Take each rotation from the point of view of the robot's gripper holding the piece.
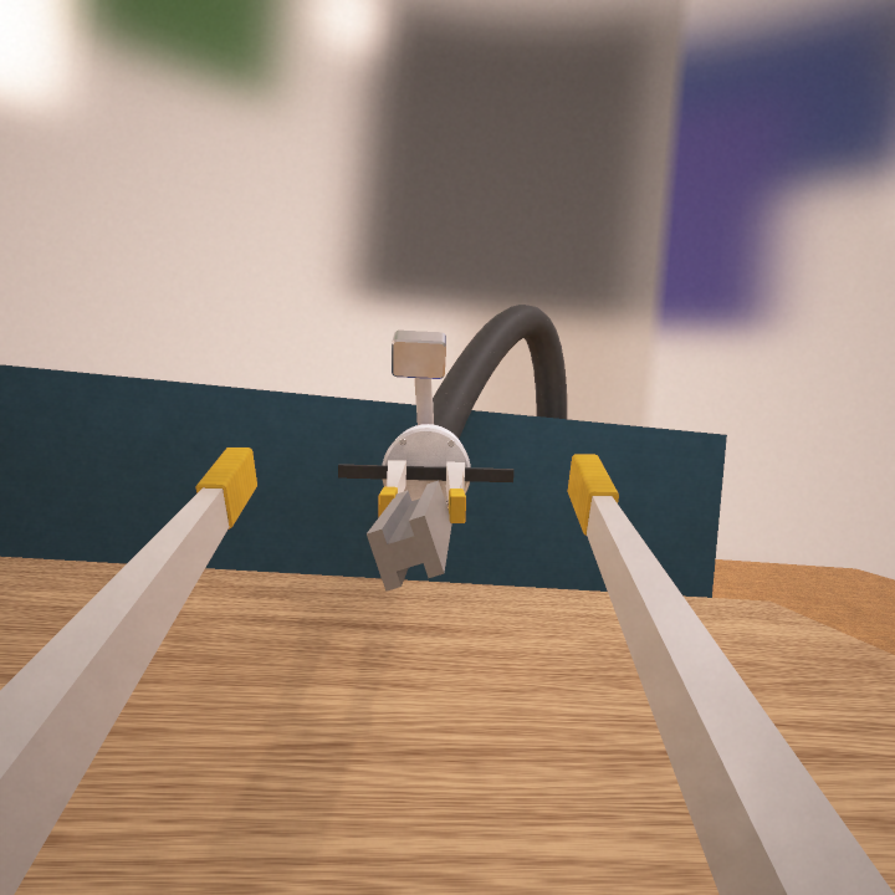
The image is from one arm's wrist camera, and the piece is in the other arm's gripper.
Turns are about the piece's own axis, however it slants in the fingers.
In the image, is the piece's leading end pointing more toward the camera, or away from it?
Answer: Toward

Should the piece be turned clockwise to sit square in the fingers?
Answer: No
